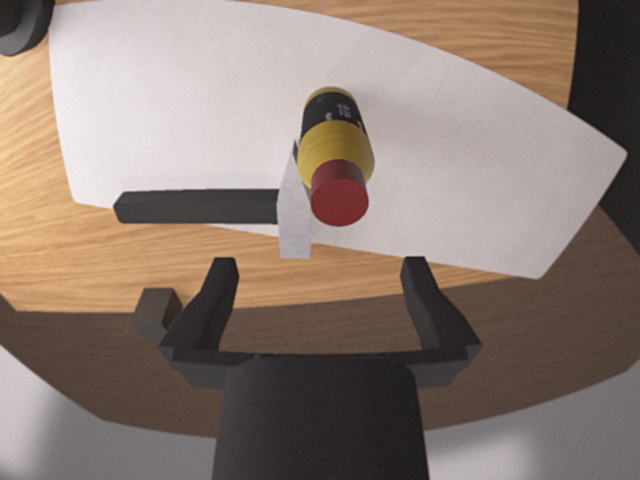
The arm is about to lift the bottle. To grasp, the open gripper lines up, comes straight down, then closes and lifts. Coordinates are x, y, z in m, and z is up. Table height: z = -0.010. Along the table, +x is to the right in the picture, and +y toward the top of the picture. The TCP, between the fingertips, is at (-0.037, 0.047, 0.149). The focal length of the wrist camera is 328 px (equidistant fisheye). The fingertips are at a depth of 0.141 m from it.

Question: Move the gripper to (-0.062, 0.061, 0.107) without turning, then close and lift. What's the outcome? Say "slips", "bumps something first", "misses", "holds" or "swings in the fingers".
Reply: bumps something first

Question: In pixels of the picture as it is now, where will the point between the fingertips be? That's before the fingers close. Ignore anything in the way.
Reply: (269, 188)

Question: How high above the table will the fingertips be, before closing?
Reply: 0.117 m
